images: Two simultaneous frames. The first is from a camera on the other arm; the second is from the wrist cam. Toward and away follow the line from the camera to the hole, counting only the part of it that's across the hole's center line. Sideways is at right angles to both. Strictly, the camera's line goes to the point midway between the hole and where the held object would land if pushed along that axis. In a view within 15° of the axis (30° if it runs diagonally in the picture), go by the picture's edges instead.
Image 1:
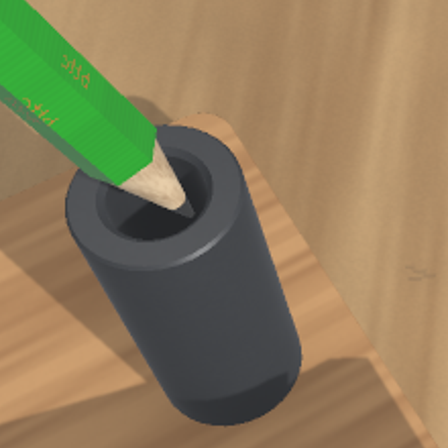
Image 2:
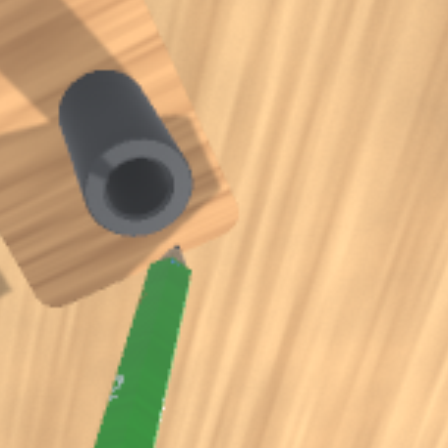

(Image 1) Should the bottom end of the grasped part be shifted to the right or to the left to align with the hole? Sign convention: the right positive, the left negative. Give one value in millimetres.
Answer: -2.7
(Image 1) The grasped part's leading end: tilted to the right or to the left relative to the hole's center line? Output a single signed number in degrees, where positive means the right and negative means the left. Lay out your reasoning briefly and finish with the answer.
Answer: Leading end at [191, 214]
30 mm back along its center line: [9, 48]
If it were straight, that would be at [113, 32]
The difference has a component of 103.9 px to the left
At about 11.9 px/mm, that's 103.9 / 11.9 = 8.7 mm
Its back end leans asin(8.7 / 30) = 17° that way, so its leading end points to the right
So: 17
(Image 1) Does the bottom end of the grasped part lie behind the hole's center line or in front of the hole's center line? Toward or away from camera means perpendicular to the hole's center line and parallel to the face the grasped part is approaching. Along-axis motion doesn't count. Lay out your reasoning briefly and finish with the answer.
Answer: Image 1: leading end at [191, 214], hole at [154, 193]
Image 2: leading end at [177, 246], hole at [138, 188]
Let g be the gap along the axis, d the offset away from image 1's camera, and s the offset to the right in image 1
s ≈ 2.7 mm
In image 1 it looks -3.5 mm out along the axis: 0.6 g + 0.8 d - 0.01 s = -3.5
In image 2 it looks 12.7 mm out along the axis: 0.43 g - 0.9 d + 0.07 s = 12.7
Solving: g = 7.8 mm, d = -10.2 mm
So: in front
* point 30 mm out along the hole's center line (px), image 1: [76, 22]
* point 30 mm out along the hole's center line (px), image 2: [172, 261]
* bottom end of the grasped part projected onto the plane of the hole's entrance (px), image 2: [168, 228]
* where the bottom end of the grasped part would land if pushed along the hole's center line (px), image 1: [206, 250]
